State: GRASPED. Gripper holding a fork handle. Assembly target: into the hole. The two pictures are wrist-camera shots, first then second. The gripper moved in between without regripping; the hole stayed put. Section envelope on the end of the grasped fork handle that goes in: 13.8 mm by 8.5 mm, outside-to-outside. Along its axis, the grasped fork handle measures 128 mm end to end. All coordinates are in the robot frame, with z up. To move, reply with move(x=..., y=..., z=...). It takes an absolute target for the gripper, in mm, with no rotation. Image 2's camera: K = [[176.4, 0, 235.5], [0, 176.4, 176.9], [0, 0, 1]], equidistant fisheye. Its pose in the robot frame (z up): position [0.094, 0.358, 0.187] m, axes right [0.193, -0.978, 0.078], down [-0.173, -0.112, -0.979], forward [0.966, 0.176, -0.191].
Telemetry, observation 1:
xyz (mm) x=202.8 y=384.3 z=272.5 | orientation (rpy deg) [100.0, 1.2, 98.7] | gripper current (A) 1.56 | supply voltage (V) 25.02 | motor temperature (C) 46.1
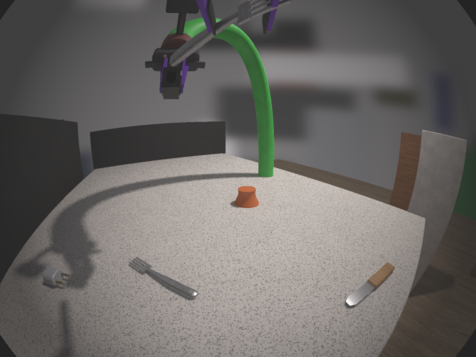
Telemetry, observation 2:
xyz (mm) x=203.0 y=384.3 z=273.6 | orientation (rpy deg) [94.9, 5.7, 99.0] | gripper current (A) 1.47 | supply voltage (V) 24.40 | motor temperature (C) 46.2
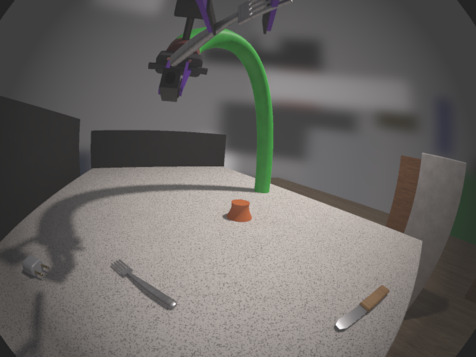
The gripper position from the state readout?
x=203.0 y=384.3 z=273.6
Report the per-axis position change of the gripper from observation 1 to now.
x=0.2 y=0.0 z=1.1
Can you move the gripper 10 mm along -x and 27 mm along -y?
move(x=193.0, y=357.3, z=273.6)
